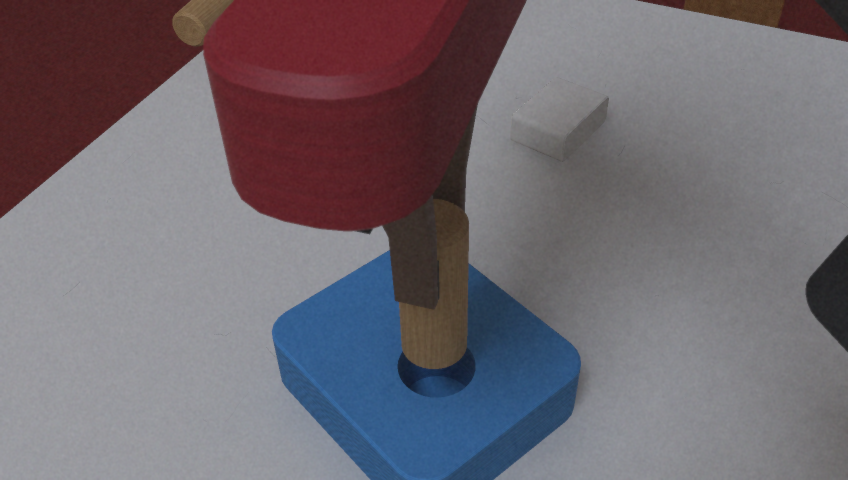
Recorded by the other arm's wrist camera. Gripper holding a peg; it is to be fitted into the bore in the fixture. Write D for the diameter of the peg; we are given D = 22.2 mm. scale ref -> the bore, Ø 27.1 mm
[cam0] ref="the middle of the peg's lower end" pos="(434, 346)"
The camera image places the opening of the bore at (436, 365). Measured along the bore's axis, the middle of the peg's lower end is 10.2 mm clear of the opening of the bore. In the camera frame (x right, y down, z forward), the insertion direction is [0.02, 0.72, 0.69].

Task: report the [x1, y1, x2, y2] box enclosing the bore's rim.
[397, 335, 475, 397]

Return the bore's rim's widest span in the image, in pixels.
78

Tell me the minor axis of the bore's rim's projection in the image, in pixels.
62

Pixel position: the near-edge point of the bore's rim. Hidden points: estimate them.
(437, 397)

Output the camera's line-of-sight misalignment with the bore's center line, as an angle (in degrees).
38

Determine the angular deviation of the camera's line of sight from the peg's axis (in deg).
40

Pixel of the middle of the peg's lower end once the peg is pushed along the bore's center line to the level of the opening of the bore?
(434, 365)

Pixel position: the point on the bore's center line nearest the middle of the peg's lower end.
(436, 346)
